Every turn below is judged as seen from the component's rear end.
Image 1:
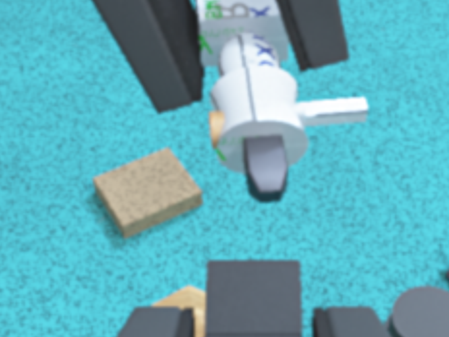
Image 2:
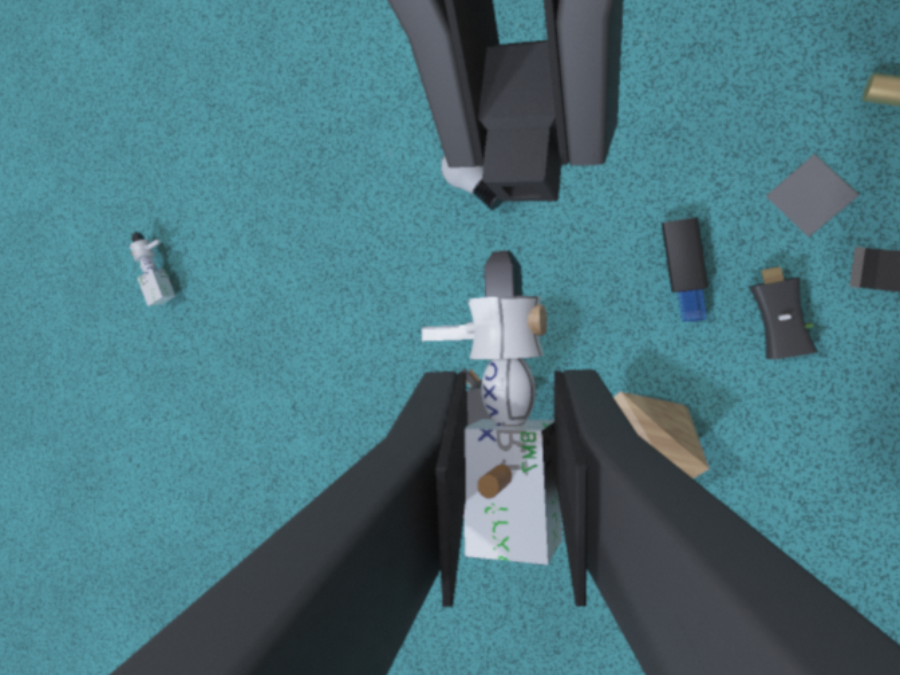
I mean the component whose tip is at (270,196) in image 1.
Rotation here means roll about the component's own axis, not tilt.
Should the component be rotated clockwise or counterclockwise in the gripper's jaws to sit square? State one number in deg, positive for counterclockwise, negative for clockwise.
-18
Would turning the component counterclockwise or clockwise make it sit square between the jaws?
Clockwise
